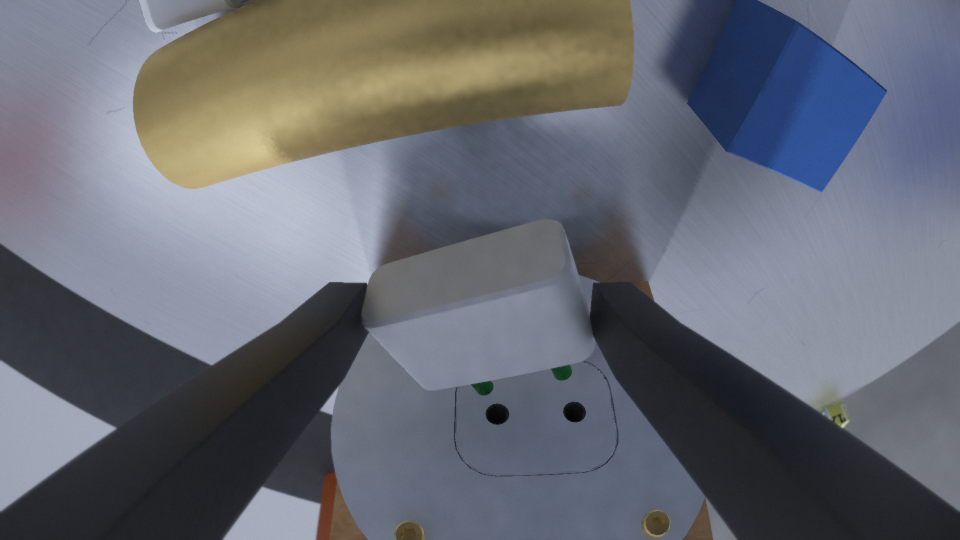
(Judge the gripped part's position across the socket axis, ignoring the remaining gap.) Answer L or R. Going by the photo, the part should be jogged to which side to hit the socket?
R
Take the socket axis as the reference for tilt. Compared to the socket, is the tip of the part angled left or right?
Right.
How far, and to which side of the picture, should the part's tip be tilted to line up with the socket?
20° to the left
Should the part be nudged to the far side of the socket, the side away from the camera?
No
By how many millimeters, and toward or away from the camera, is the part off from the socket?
3.9 mm away from the camera.
